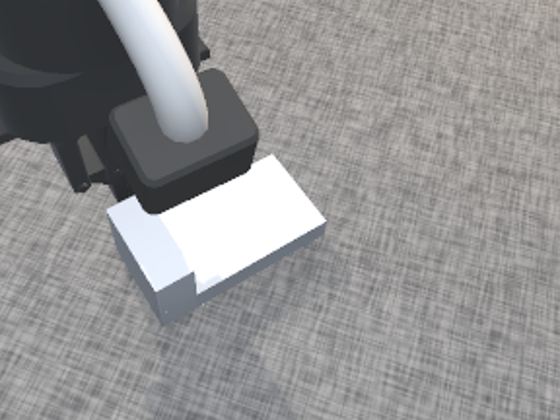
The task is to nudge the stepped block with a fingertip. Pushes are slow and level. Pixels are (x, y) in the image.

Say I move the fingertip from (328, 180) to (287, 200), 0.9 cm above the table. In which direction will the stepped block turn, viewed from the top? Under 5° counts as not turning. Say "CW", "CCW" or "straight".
straight
